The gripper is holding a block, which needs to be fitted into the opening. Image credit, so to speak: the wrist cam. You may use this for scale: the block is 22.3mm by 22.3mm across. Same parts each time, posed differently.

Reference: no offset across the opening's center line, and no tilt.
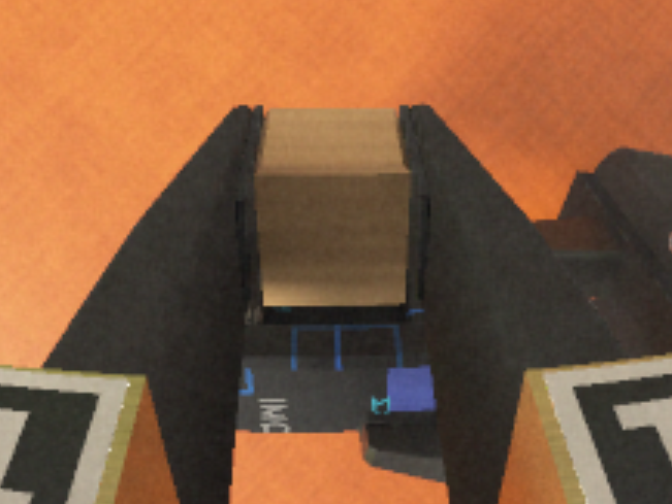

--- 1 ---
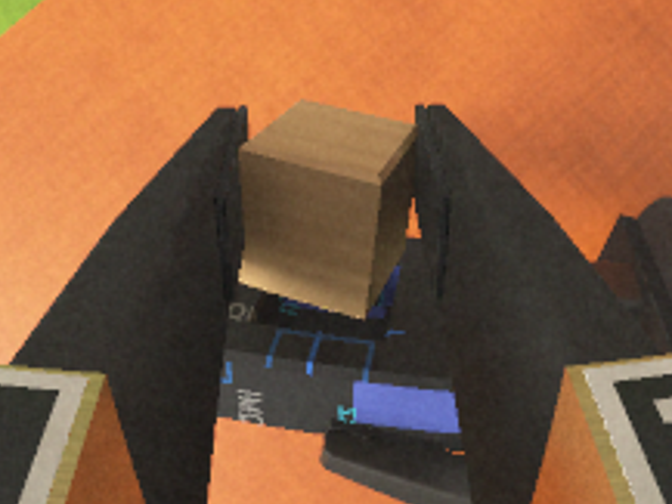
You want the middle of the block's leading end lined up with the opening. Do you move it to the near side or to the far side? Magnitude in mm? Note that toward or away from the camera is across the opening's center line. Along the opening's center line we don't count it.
Far side, 6 mm
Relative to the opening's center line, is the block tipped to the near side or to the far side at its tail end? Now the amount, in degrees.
Far side, 1°
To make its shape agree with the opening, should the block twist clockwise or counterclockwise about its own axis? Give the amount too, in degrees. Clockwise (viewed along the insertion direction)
Counterclockwise, 10°
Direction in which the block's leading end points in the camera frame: [-0.10, 0.94, 0.33]
